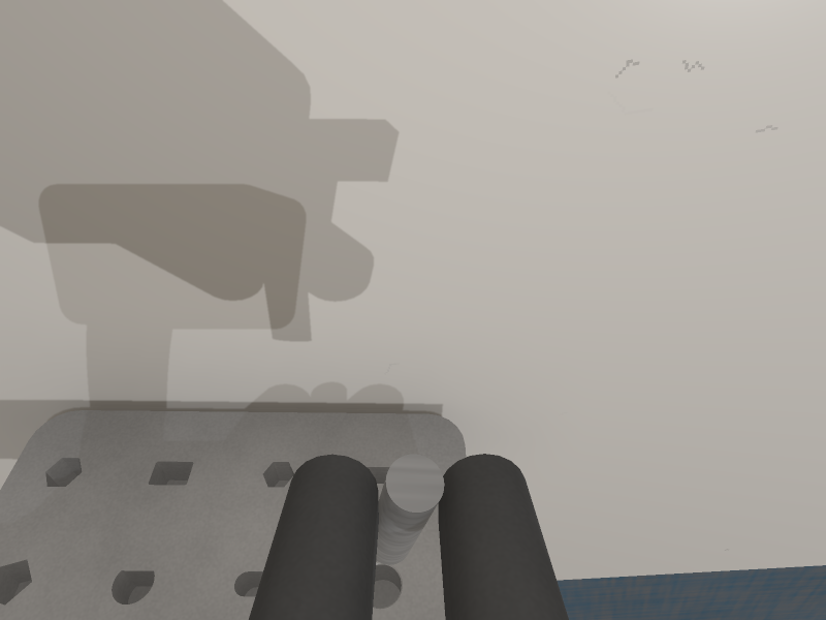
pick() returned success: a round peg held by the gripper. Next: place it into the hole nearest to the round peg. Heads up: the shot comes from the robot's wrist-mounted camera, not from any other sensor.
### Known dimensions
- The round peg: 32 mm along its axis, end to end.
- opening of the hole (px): (381, 585)
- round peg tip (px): (389, 540)
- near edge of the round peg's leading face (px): (390, 564)
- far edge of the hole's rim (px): (379, 564)
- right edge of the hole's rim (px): (401, 582)
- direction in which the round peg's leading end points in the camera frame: [-0.15, 0.59, 0.79]
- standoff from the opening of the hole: 27.0 mm
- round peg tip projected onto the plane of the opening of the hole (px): (391, 590)
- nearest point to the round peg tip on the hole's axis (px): (376, 535)
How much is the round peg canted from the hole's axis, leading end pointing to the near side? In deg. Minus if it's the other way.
-8.9
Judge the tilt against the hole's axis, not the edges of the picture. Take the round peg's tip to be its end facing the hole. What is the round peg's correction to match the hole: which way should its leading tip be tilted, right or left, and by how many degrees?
Right, 7.1 degrees
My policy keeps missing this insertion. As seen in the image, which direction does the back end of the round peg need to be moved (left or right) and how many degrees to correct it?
Left, 7.1 degrees
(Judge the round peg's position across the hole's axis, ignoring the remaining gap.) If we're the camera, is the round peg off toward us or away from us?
toward us
